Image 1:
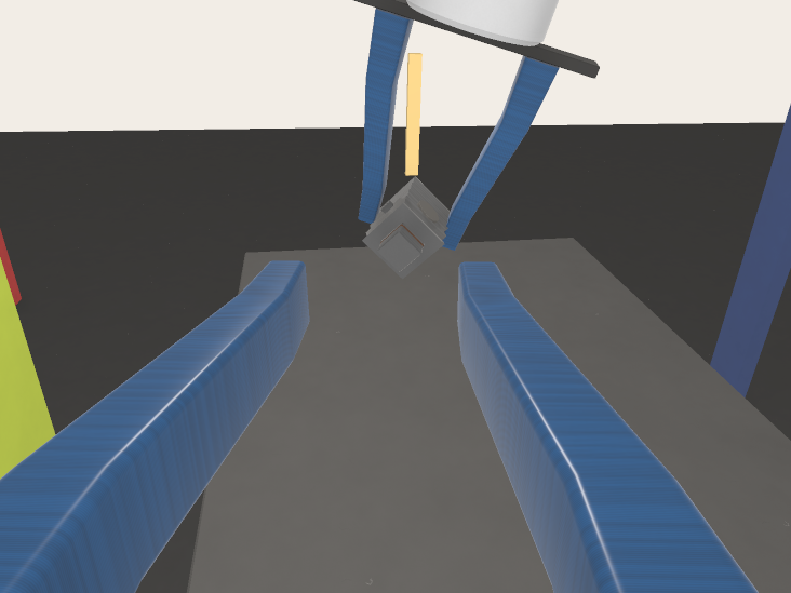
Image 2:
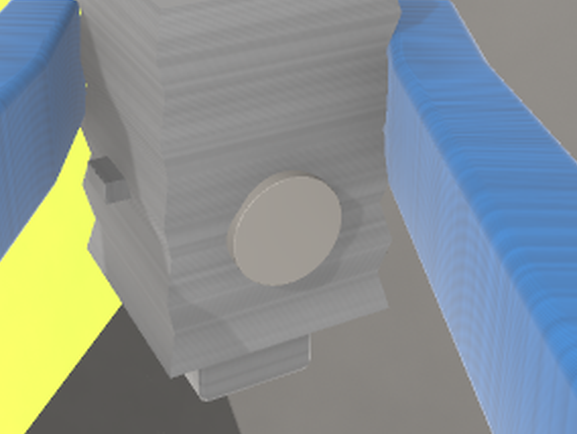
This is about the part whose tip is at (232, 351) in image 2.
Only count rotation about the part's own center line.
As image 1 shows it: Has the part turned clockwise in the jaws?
Yes
